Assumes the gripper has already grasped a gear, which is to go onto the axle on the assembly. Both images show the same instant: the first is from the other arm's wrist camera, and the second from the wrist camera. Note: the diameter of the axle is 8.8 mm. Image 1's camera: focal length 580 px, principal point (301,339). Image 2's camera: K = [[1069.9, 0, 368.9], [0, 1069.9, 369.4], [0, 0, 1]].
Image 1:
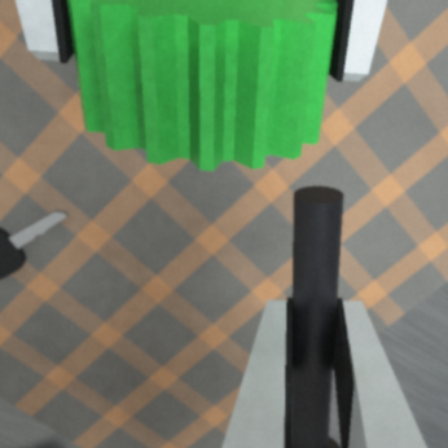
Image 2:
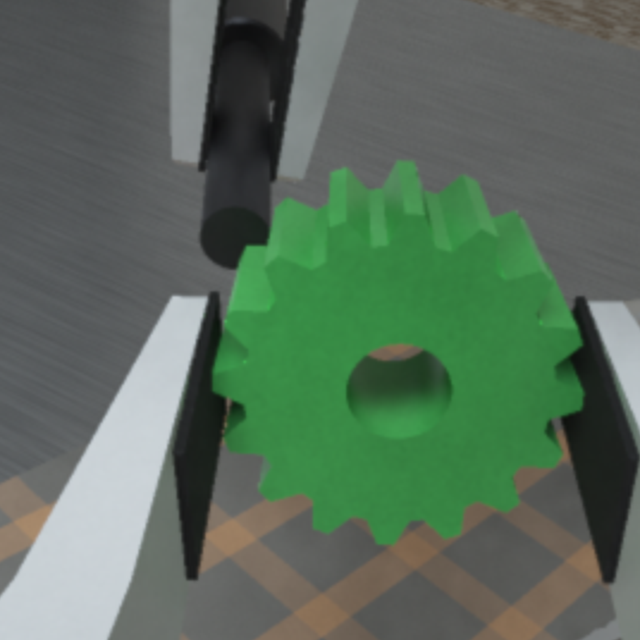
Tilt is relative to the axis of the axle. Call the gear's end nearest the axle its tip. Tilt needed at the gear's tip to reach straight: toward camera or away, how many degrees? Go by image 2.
Toward, 9°
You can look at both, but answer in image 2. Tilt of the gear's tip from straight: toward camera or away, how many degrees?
Away, 9°
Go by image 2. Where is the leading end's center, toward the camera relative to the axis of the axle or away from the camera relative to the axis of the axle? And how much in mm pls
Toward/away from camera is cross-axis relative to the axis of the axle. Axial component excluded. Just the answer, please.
away, 5.5 mm
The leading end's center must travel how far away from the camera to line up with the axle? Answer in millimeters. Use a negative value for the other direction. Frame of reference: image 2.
-5.5
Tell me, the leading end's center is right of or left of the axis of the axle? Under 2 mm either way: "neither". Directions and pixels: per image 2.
right
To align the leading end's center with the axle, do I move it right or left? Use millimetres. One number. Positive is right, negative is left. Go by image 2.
-18.0
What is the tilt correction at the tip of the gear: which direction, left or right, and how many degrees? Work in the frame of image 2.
Left, 3°
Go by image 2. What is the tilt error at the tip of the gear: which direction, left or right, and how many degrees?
Right, 3°
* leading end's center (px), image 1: (205,117)
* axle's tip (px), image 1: (318,194)
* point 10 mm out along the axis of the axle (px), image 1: (321,135)
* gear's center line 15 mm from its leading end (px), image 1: (206,15)
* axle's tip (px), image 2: (235,239)
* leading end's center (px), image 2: (392,319)
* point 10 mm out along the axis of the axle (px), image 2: (233,280)
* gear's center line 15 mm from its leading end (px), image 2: (397,377)
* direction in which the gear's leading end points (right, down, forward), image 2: [-0.02, -0.45, 0.89]
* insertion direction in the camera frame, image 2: [-0.08, -0.57, 0.81]
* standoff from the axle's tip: 12.2 mm
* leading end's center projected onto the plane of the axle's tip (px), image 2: (383,267)
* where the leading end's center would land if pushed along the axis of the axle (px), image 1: (210,190)
